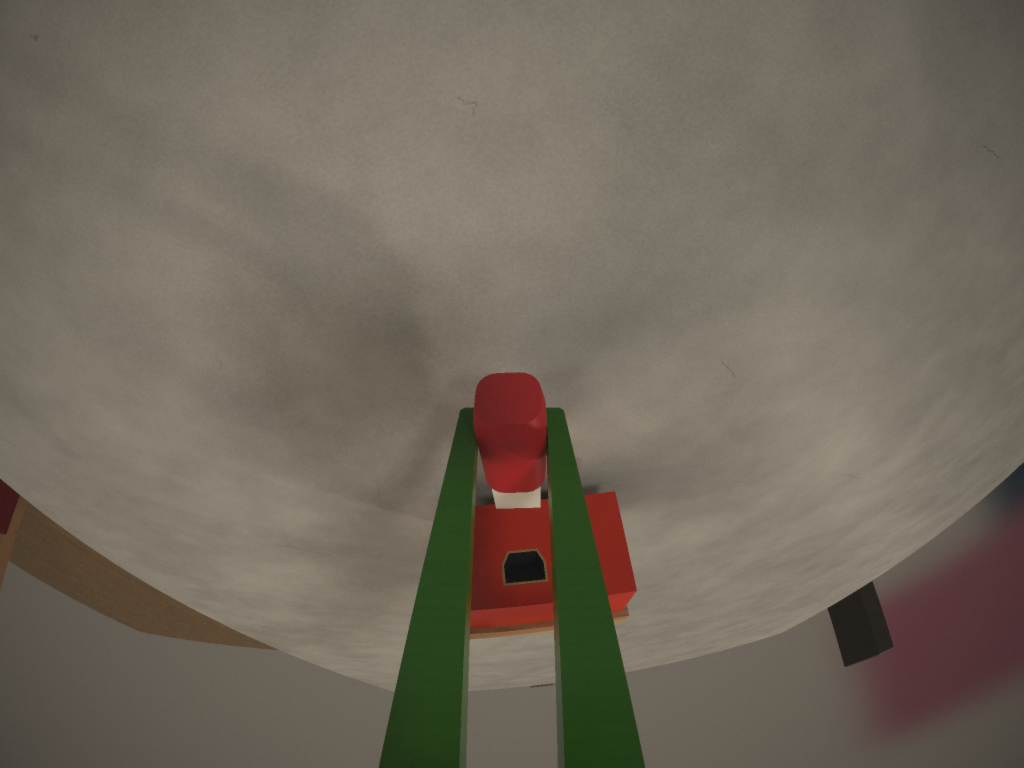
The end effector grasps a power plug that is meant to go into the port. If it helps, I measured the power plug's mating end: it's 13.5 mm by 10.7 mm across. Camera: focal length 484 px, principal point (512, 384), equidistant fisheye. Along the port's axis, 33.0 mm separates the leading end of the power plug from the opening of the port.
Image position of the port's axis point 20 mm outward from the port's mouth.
(523, 546)
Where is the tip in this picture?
(518, 492)
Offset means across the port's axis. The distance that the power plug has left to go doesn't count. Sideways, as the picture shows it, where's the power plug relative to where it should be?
Too far left
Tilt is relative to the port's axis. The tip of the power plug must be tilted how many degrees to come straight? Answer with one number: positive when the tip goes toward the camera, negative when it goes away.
+5°
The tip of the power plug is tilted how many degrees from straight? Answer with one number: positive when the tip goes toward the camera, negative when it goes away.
-5°
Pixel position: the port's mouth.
(524, 566)
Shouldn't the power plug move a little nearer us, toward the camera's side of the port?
Yes
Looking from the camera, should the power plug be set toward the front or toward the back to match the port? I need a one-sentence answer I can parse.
It should be set toward the front.
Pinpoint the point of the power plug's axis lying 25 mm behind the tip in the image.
(514, 455)
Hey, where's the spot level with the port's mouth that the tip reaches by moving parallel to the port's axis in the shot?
(519, 533)
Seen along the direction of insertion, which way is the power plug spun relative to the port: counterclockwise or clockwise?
It's spun clockwise.
